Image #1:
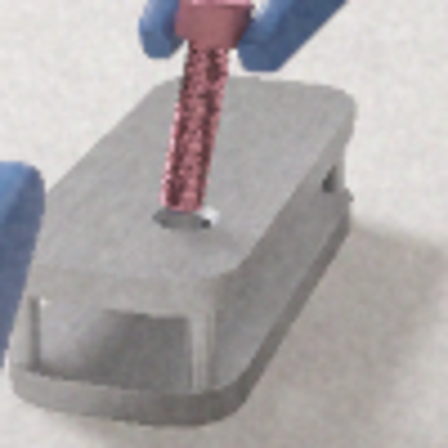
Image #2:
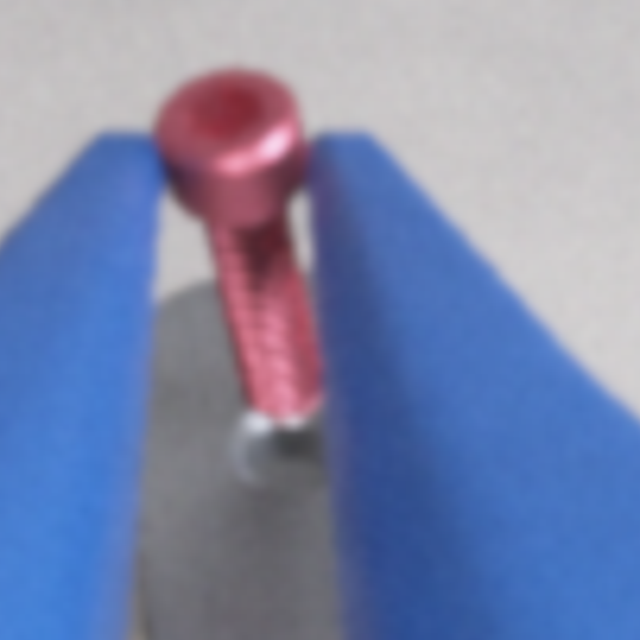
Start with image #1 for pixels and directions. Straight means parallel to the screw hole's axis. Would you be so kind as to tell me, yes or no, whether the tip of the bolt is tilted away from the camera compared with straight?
No

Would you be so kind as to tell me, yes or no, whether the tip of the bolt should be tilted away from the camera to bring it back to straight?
Yes

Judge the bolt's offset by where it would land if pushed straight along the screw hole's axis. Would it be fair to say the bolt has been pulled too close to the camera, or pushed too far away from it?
pulled

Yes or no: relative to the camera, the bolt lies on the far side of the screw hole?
No

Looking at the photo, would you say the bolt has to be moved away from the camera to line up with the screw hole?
Yes

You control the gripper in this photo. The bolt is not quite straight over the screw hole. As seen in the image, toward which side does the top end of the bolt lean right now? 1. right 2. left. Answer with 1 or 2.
1

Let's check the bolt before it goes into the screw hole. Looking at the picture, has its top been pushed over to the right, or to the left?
Right
